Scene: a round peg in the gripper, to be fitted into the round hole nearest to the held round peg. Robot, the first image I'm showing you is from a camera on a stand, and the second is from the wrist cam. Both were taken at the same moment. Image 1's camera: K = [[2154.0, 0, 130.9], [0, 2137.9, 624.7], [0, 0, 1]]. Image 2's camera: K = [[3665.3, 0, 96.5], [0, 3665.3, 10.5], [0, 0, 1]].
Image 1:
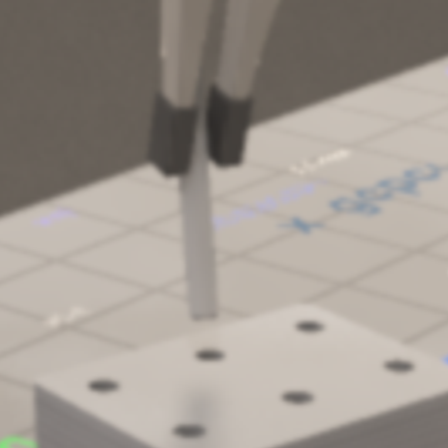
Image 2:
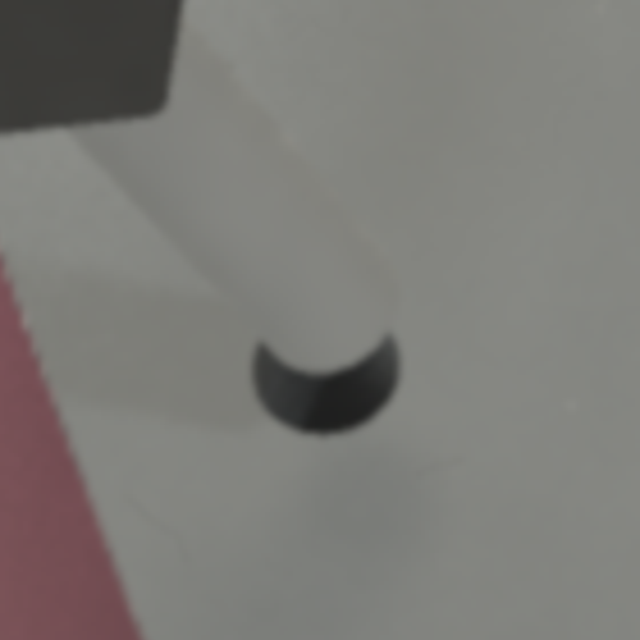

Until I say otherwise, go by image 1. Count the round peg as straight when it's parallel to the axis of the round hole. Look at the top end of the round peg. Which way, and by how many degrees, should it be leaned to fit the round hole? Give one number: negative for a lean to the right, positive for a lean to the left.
-6°
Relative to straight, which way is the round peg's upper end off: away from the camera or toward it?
Its upper end is off away from the camera.
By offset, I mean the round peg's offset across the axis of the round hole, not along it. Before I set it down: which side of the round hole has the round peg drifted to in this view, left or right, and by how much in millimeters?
Left, 1.7 millimeters
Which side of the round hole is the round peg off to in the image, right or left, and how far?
Left, 1.7 mm
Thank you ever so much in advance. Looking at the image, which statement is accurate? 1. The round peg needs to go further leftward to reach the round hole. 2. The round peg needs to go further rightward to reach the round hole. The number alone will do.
2
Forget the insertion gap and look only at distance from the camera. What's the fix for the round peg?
Move it away from the camera.
